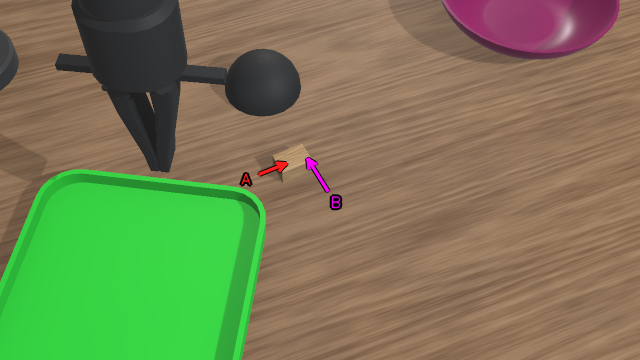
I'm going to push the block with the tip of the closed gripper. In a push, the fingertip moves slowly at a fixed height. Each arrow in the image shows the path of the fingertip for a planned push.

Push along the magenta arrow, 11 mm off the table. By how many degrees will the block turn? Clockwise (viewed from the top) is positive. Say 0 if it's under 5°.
-45
